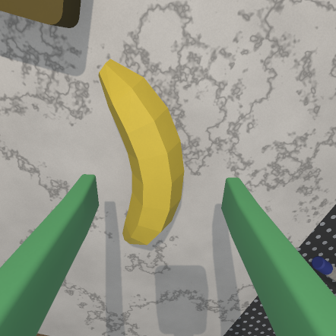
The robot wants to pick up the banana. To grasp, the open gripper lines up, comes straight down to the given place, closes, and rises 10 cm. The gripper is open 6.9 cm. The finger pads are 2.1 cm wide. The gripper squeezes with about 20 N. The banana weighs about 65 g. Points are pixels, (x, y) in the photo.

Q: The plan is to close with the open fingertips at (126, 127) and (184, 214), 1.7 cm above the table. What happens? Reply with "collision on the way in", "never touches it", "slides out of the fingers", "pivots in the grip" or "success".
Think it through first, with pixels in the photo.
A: Way in: a finger hits the banana at (127, 131).
Answer: collision on the way in
